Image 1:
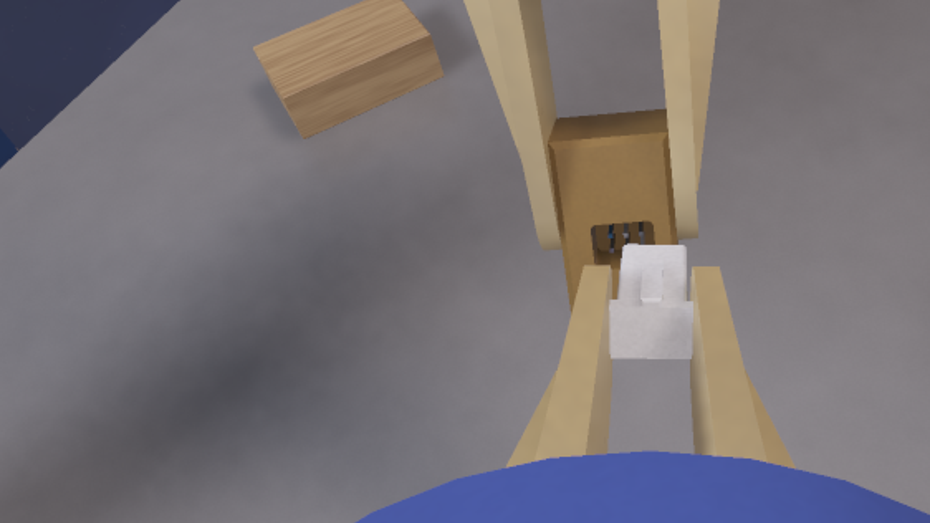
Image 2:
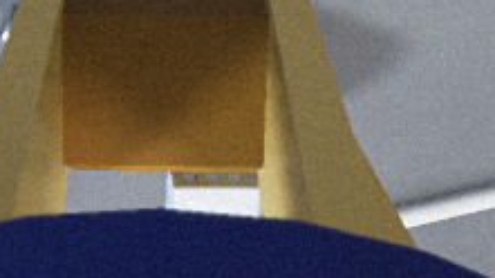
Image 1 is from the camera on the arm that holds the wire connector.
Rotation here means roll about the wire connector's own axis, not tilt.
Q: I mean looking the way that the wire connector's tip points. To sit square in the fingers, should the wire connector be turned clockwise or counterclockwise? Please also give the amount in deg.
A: 0°
